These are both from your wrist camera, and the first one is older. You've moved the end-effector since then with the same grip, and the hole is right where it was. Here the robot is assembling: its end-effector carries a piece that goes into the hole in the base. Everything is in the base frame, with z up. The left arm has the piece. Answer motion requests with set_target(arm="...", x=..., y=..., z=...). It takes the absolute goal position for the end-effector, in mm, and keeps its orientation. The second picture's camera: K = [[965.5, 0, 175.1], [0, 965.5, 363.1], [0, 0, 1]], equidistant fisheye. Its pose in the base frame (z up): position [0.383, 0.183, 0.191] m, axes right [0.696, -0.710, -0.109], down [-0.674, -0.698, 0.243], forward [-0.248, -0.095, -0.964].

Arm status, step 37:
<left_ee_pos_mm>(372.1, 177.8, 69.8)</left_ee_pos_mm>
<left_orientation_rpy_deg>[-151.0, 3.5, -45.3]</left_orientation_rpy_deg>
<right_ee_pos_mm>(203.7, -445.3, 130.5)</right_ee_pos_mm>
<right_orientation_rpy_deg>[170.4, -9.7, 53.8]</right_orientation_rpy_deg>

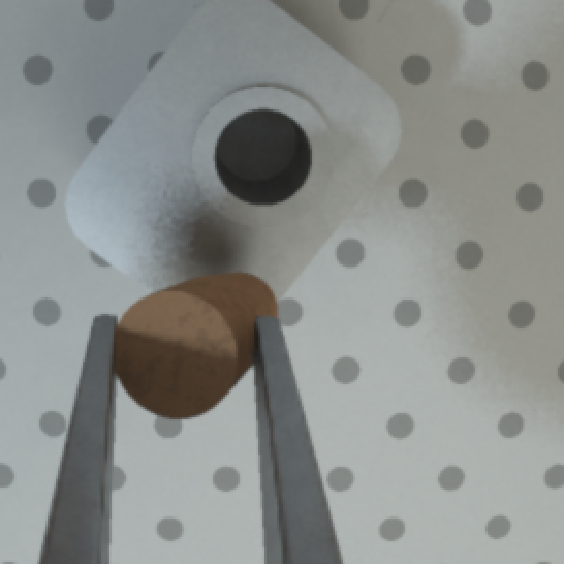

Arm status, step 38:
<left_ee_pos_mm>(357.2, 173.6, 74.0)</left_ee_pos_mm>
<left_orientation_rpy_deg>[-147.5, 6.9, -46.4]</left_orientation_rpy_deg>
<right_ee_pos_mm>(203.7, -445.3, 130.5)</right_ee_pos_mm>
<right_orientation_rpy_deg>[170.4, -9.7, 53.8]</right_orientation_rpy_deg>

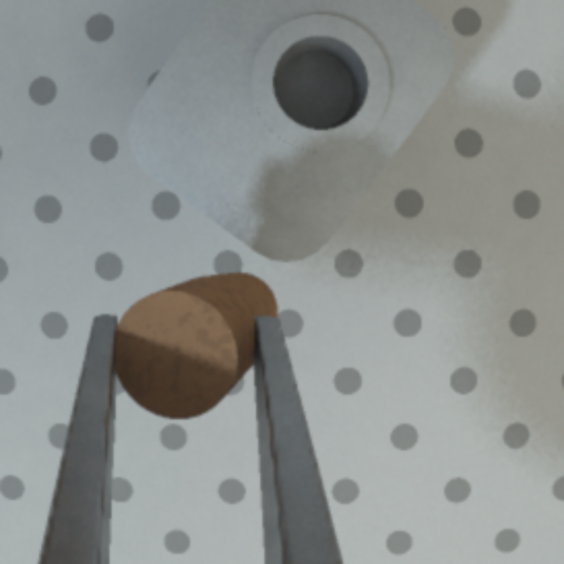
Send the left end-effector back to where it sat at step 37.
set_target(arm="left", x=372.1, y=177.8, z=69.8)
